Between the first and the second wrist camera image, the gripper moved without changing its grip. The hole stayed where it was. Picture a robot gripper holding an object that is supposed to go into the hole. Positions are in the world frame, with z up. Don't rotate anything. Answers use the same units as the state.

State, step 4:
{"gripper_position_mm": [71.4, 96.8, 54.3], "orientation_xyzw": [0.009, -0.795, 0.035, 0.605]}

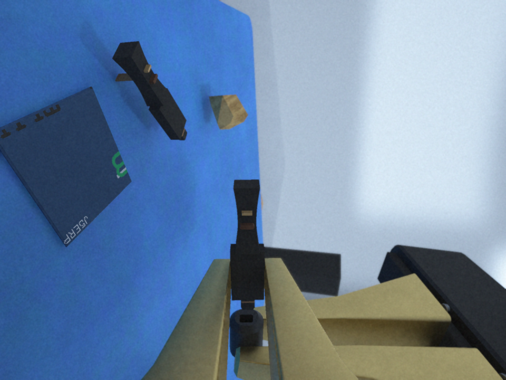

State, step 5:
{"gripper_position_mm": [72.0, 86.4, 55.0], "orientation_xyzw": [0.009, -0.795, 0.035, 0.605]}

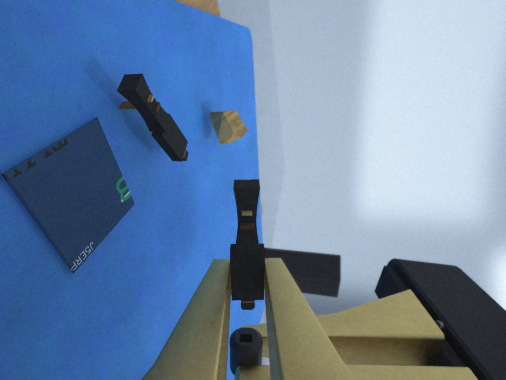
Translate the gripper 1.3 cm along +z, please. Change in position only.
[0.0, 0.0, 13.0]

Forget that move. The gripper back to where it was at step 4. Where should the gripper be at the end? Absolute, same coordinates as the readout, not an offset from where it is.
[71.4, 96.8, 54.3]
